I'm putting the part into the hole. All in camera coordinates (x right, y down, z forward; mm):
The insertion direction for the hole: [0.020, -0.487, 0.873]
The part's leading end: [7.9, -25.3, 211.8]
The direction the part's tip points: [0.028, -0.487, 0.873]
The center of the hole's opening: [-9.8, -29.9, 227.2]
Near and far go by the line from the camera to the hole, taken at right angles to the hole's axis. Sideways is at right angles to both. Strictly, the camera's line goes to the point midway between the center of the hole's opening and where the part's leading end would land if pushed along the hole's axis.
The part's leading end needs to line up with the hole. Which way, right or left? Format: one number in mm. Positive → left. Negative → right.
18

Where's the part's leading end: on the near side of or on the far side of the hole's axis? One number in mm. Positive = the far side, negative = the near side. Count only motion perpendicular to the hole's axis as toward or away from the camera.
-5

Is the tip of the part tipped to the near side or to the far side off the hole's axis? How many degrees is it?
0.0°
